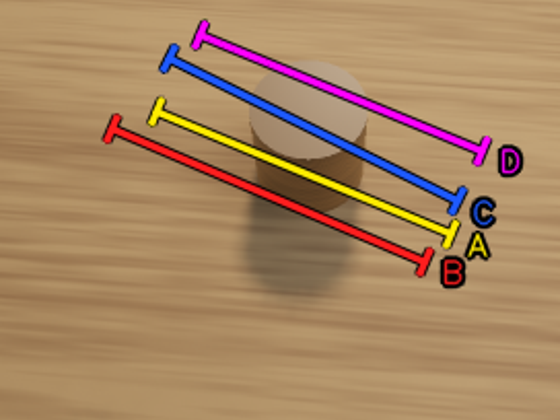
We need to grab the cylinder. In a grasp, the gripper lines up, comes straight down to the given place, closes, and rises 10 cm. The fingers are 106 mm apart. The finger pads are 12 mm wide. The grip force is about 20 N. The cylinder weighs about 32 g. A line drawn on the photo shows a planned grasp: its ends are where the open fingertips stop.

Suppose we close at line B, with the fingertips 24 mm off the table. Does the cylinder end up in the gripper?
No
